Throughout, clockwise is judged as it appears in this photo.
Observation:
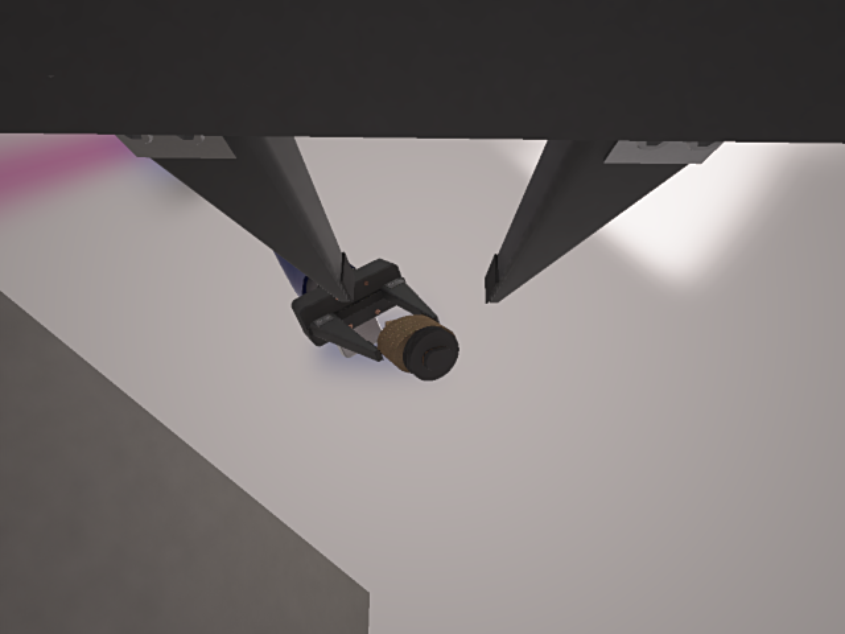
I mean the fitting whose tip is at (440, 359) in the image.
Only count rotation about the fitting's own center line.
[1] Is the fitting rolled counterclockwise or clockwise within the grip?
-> clockwise
